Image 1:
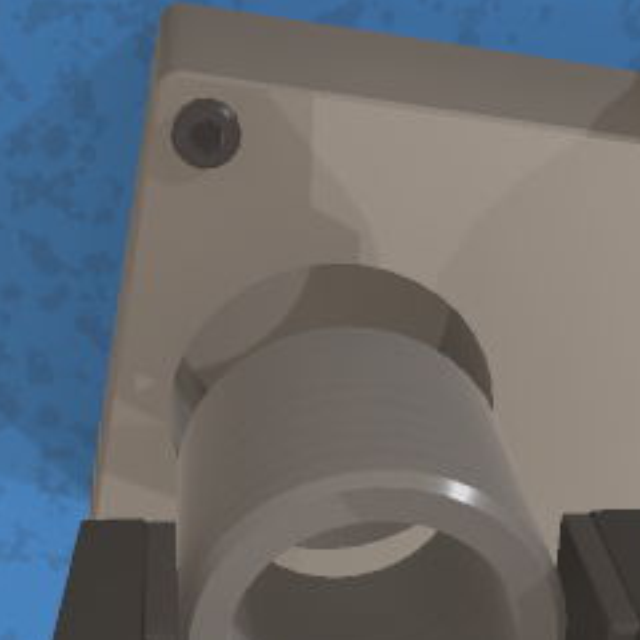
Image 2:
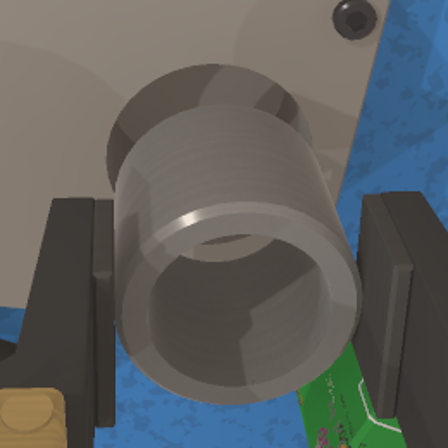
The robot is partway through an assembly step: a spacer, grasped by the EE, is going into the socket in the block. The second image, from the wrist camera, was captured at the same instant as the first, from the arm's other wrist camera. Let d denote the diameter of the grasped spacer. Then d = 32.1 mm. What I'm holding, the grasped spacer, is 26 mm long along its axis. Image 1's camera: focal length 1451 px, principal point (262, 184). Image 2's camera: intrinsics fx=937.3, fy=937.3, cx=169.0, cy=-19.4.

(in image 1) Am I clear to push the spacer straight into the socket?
Yes. It's lined up and straight, so push it straight in.
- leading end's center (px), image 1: (340, 474)
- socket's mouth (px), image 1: (331, 412)
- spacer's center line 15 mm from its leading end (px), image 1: (358, 565)
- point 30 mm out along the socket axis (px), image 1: (364, 586)
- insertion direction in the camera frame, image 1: [-0.05, -0.35, 0.93]
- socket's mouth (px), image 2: (209, 157)
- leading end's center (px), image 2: (219, 197)
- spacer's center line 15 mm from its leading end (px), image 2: (230, 258)
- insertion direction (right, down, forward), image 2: [-0.06, -0.35, 0.94]
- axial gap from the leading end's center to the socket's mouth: 12 mm
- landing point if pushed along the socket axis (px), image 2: (211, 156)
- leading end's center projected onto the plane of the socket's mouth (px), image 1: (329, 413)
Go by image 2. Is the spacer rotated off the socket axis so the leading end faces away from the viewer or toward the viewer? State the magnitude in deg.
toward, 0.1°
